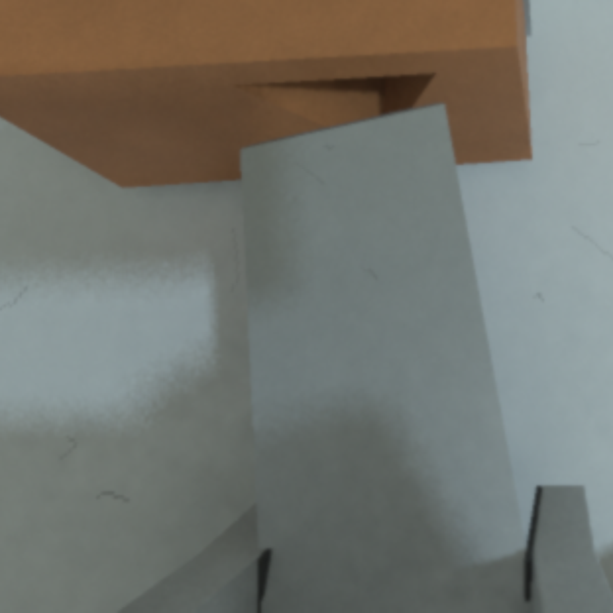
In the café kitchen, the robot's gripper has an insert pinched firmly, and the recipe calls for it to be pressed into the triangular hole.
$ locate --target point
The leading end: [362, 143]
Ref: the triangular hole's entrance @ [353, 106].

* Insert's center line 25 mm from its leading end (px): [376, 254]
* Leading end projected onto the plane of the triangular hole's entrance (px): [365, 101]

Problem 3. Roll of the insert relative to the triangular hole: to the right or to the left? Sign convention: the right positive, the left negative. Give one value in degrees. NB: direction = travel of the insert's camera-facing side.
-2

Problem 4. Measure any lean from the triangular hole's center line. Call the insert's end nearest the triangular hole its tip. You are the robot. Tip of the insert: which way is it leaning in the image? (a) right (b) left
b

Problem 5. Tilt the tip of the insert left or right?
Right

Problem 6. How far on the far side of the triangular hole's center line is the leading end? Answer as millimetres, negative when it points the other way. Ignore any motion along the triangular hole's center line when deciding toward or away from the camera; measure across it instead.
-3.0
